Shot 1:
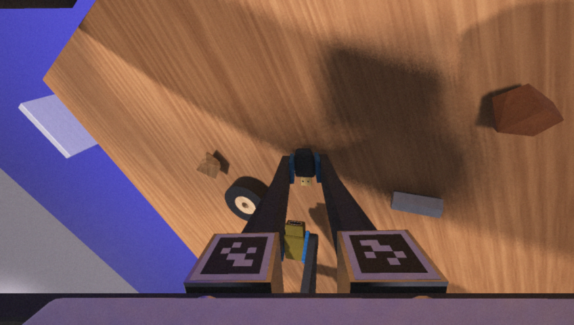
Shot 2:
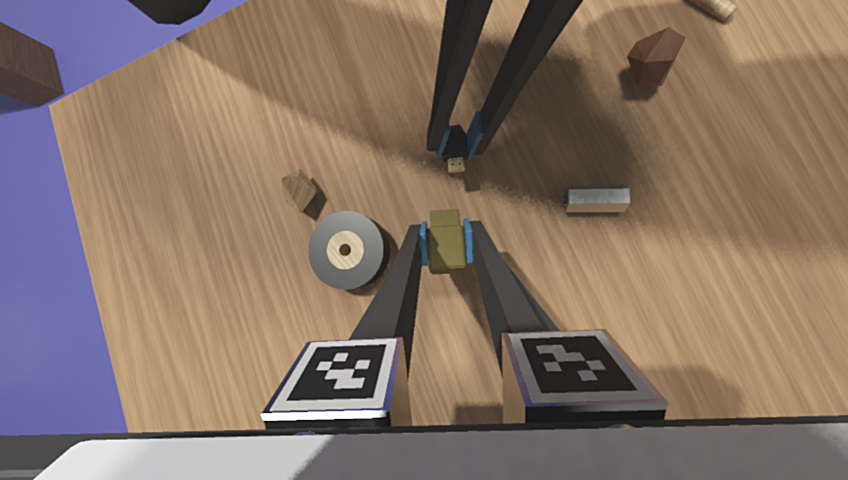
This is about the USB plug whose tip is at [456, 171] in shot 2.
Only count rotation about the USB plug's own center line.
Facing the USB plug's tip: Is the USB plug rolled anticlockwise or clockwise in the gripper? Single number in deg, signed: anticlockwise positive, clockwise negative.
17

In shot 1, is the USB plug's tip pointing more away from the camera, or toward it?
away

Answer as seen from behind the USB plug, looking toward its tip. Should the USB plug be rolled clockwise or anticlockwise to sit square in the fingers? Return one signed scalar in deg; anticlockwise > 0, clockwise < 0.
17

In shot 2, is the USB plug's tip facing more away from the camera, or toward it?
toward

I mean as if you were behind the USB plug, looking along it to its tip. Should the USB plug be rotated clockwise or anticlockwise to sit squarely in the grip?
anticlockwise
